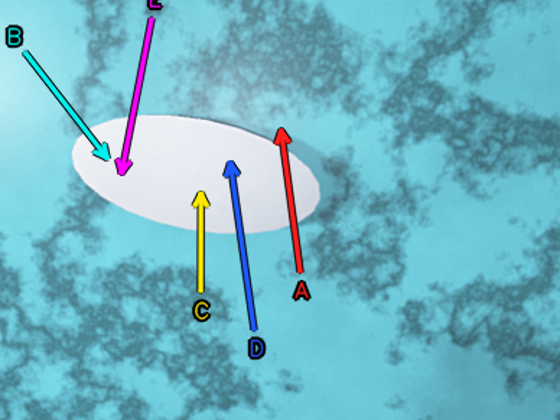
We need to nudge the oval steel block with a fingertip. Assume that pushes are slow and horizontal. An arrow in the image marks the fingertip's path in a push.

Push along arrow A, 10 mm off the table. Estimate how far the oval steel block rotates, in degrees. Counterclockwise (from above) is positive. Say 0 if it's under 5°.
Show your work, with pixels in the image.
The push goes from [300, 271] to [281, 130].
In the image, it goes mostly up.
The center of mass is at [199, 172].
The push's line passes right of the center of mass.
Pushing up, right of the center of mass, turns it counterclockwise.
Answer: 40
